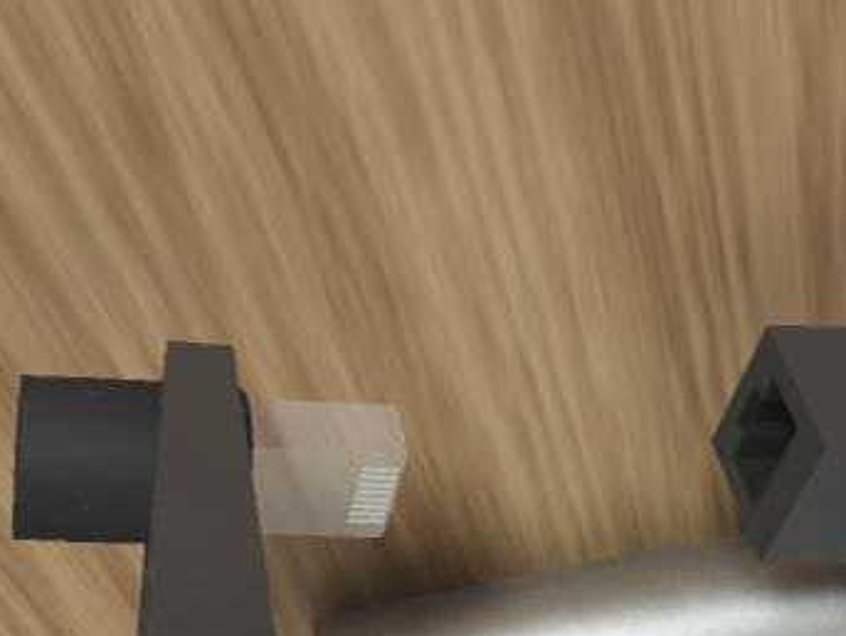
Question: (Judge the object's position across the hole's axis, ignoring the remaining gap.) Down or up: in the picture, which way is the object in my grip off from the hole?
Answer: down

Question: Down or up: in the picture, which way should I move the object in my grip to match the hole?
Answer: up

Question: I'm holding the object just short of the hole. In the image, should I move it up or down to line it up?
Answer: up

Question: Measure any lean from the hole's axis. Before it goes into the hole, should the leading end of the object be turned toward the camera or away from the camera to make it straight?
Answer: toward

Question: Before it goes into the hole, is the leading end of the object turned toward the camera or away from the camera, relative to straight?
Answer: away

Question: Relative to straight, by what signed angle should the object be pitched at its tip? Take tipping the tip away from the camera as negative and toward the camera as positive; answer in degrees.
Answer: +2°

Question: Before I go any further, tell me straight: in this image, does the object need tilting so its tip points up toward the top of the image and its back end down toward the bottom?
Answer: Yes

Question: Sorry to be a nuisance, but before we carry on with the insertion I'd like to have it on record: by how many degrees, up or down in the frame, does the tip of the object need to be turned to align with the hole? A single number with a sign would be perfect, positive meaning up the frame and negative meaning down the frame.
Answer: +2°

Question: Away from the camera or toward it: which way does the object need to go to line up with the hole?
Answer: away

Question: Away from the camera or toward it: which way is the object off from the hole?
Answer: toward

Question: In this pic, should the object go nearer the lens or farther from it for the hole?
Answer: Farther
